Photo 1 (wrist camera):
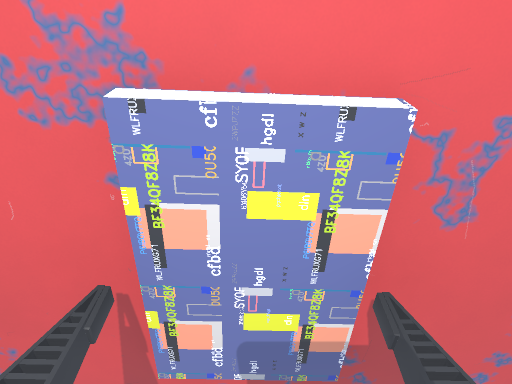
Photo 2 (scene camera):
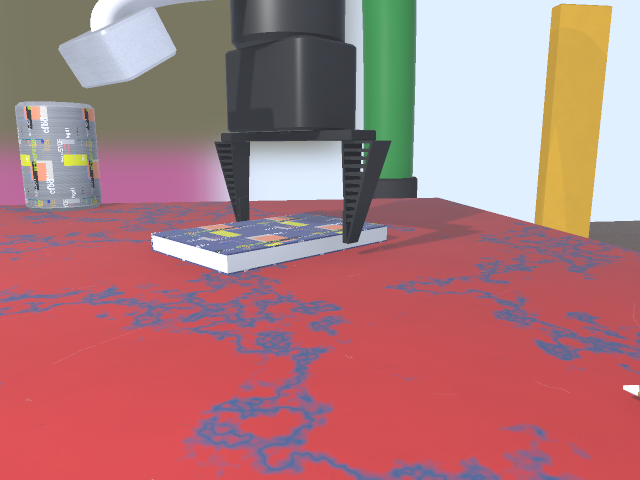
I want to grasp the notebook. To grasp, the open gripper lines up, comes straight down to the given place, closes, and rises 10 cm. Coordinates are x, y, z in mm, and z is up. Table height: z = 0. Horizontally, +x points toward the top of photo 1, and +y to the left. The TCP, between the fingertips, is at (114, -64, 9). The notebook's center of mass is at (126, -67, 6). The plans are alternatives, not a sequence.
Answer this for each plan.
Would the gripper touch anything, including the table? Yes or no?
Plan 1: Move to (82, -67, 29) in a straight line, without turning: No
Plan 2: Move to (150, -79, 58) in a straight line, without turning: No
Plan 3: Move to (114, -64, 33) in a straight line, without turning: No
